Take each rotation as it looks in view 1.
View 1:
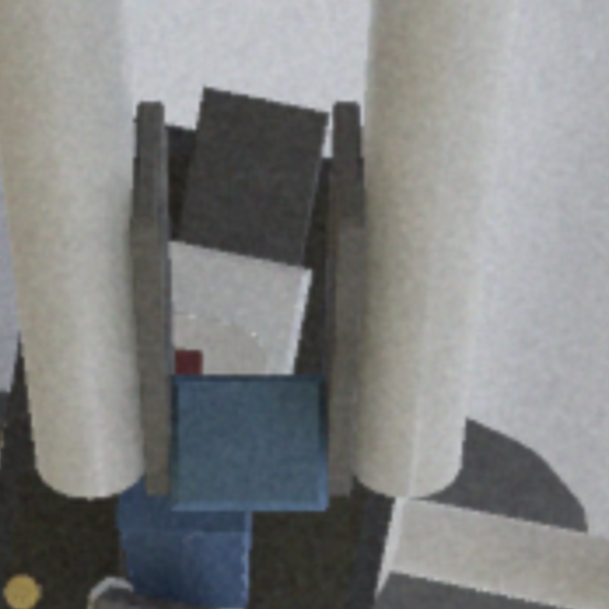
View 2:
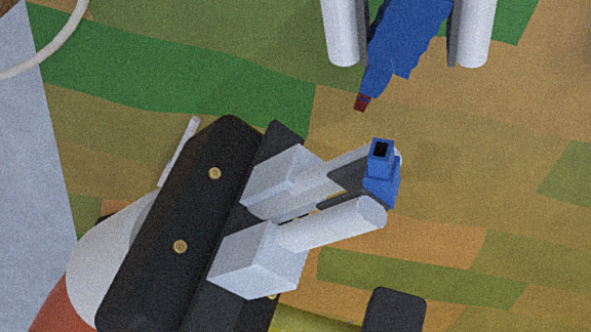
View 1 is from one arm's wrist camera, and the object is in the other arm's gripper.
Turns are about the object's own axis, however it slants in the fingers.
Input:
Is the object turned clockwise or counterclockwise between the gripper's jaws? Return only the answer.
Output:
counterclockwise
